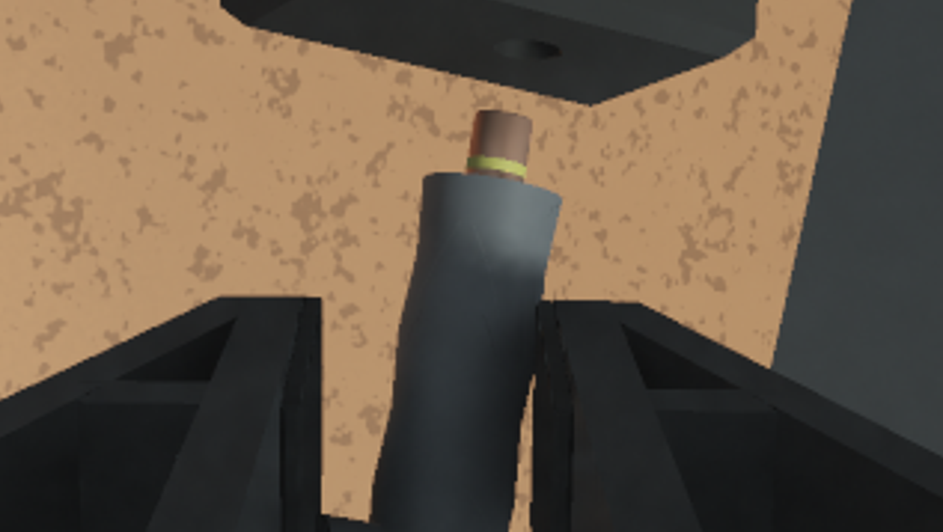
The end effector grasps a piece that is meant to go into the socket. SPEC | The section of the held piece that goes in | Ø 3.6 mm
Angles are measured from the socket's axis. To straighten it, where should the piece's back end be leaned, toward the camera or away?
It should be leaned toward the camera.

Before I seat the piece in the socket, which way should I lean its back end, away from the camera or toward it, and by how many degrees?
Toward the camera, by 4 degrees.

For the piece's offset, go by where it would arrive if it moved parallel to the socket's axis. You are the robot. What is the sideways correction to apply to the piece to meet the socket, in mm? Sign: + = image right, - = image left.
+1 mm

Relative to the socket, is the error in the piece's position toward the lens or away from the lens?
Away from the lens

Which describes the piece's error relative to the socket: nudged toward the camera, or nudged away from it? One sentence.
It's nudged away from the camera.

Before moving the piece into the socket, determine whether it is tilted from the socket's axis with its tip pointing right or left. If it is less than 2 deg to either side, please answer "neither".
right

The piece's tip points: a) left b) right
b

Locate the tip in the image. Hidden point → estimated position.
(504, 116)

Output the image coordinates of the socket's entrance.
(527, 50)

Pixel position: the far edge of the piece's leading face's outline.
(504, 122)

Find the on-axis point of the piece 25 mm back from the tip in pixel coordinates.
(438, 526)

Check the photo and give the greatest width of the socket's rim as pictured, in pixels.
65 px

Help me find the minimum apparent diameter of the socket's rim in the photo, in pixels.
19 px

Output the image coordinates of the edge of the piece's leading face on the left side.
(475, 112)

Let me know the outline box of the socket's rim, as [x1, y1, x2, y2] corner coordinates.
[495, 40, 560, 59]

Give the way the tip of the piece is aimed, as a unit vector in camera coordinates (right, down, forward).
[0.16, -0.98, 0.15]

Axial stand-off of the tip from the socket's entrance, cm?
0.3 cm

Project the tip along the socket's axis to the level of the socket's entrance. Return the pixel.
(508, 66)

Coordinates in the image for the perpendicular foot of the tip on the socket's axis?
(523, 101)

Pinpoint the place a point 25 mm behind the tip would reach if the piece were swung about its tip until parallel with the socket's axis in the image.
(471, 529)
